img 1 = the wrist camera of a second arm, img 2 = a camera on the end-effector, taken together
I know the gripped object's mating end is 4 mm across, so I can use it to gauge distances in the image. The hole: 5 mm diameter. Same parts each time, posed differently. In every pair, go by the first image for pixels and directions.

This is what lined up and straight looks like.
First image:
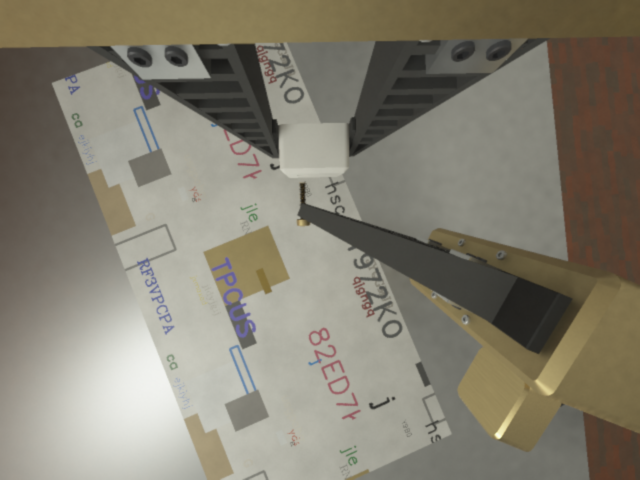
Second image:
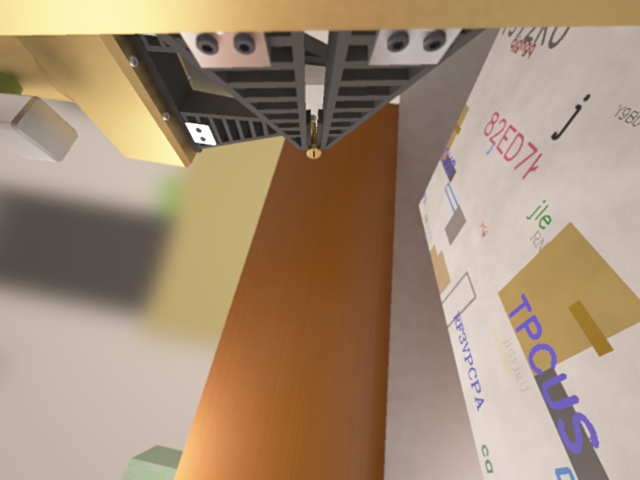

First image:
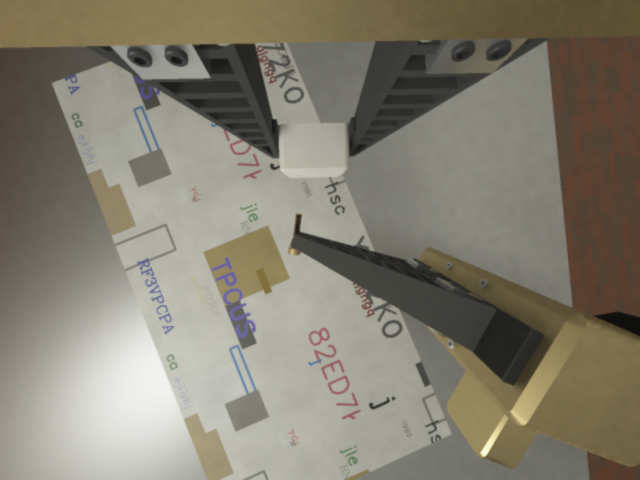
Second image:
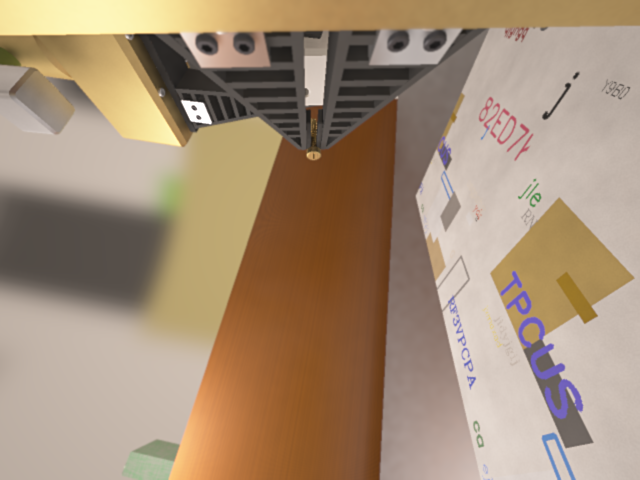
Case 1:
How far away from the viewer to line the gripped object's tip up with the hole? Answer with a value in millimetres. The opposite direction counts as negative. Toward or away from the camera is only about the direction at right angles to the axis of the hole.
-4.2

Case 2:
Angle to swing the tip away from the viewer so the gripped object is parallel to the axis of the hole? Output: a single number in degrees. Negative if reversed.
0
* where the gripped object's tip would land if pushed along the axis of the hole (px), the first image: (297, 176)
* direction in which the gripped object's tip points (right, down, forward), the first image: [0.12, -0.98, -0.15]
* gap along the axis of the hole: 20.8 mm

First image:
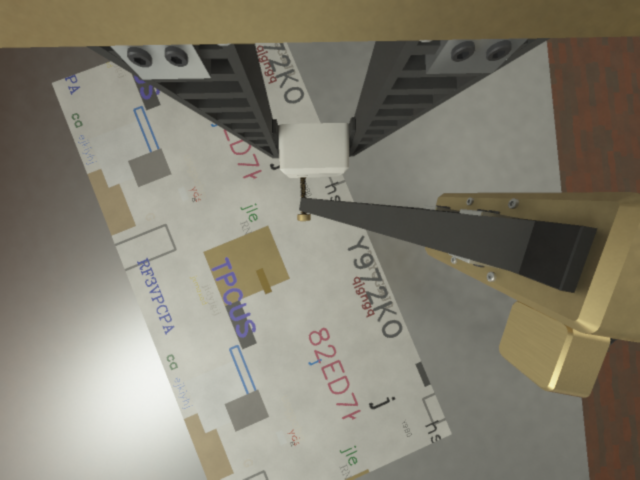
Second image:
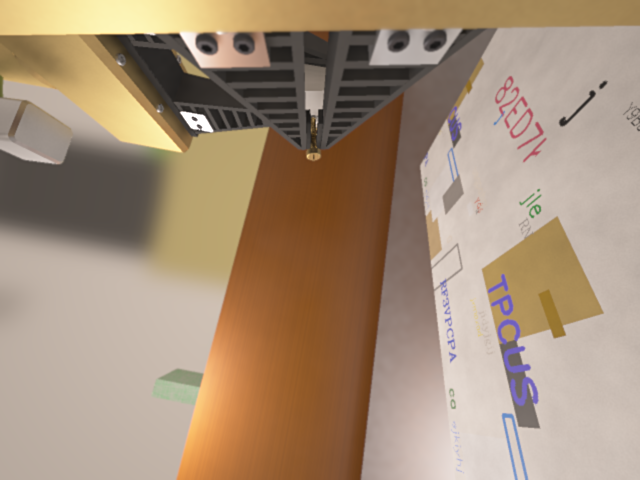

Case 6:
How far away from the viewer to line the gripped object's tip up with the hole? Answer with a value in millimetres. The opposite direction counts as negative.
+0.2

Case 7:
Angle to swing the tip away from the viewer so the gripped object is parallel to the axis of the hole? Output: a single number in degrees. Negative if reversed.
0
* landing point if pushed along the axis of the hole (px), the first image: (302, 175)
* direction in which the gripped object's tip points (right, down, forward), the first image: [-0.02, -0.99, -0.16]
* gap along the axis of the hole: 0.8 mm

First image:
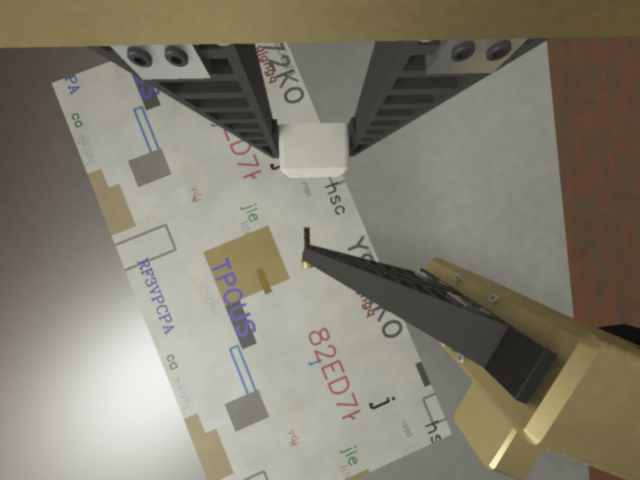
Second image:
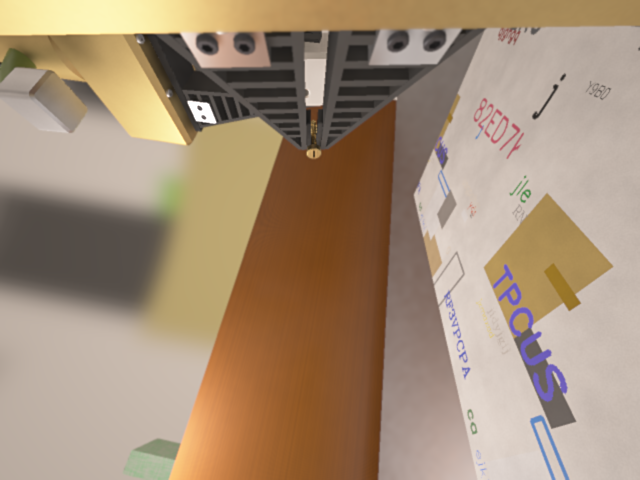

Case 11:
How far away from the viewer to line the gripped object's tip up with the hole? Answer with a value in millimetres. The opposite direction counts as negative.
-4.0

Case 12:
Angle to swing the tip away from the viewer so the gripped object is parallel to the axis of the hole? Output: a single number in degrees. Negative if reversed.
0
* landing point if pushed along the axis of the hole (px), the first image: (305, 176)
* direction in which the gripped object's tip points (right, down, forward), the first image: [-0.02, -0.99, -0.16]
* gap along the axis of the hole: 28.5 mm

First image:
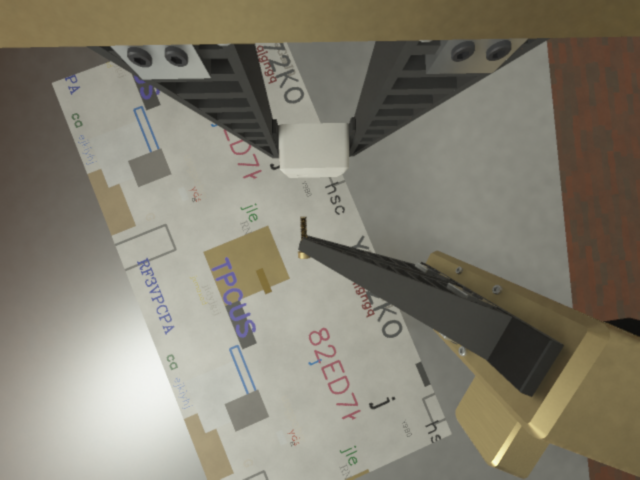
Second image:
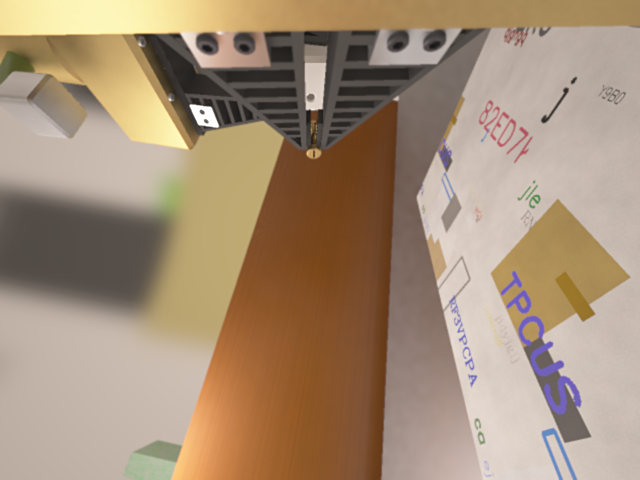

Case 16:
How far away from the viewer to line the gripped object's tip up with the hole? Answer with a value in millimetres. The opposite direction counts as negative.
-0.5

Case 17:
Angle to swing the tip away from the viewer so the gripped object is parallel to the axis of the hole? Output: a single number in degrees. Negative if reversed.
0
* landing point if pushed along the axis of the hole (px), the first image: (302, 175)
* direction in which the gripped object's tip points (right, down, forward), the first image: [-0.02, -0.99, -0.16]
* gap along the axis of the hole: 22.1 mm

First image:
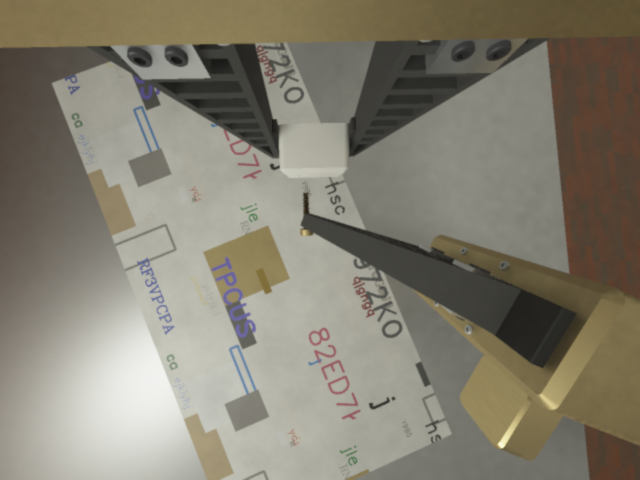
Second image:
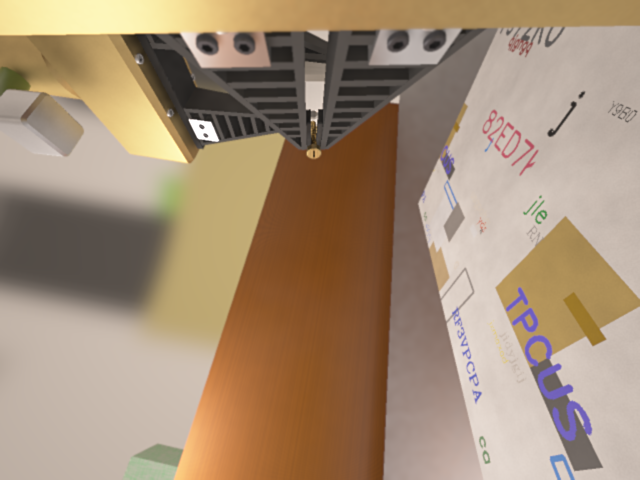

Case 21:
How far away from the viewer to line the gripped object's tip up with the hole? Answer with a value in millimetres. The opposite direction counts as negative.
+0.6

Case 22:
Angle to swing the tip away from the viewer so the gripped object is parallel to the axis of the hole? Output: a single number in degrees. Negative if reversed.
0
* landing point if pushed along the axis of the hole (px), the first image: (305, 175)
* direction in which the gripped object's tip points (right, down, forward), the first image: [-0.02, -0.99, -0.16]
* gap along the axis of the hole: 9.0 mm
